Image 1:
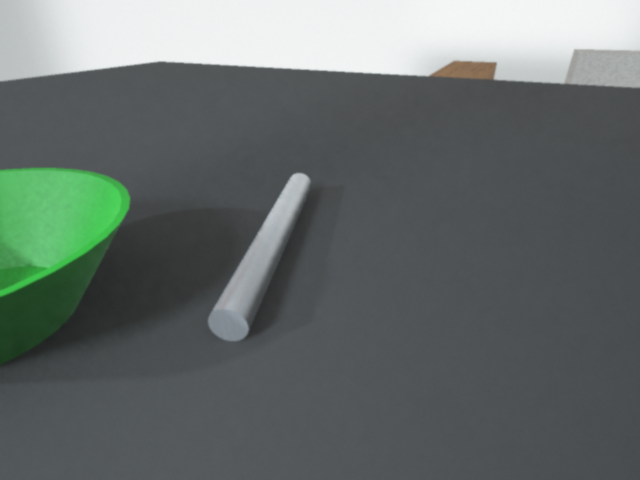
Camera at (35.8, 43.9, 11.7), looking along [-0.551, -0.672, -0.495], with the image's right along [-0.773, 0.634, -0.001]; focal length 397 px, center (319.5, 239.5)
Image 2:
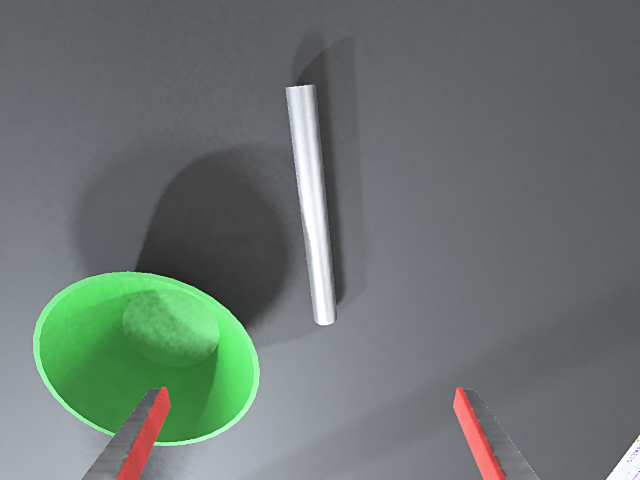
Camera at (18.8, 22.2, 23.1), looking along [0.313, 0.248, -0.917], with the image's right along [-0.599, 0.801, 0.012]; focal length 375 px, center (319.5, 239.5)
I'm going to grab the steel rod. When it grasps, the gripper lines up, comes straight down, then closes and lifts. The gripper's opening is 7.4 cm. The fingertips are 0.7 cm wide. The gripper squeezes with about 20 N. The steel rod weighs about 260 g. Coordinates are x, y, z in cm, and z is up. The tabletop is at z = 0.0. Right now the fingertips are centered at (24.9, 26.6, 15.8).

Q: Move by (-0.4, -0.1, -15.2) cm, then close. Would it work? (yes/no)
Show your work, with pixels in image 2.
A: Open fingertips: (257, 201) and (375, 202)
Their height above the table: 0.6 cm
Way in: clear.
The fingers overlap it by 1.1 cm from their tips.
Width at the pads: 1.6 cm
Once gripped, the pads press on it about 5° from head-on.
Weight: about 260 g
Center of mass: (314, 216), 0.9 cm horizontally from the middle of where it's gripped
The pads can hold that.
Answer: yes

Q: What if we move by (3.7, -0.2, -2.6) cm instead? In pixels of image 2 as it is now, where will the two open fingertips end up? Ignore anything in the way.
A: (141, 400) and (351, 400)

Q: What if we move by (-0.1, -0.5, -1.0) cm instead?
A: (166, 356) and (432, 356)
